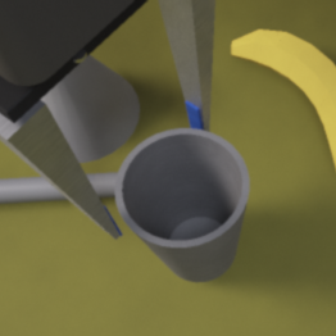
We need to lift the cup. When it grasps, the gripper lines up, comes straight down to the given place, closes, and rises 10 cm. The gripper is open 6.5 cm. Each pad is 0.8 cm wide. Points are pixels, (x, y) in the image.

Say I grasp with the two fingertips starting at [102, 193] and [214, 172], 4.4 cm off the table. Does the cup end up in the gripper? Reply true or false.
false
